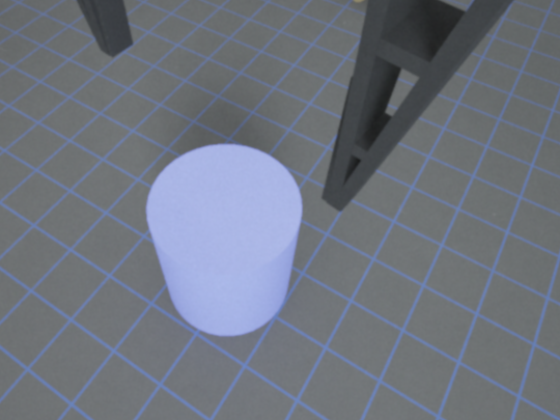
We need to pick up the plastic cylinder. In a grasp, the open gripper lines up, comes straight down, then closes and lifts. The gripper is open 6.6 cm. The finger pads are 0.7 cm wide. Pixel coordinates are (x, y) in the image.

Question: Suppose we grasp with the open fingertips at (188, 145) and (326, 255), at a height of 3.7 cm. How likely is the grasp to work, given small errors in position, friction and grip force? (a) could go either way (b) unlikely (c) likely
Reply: a
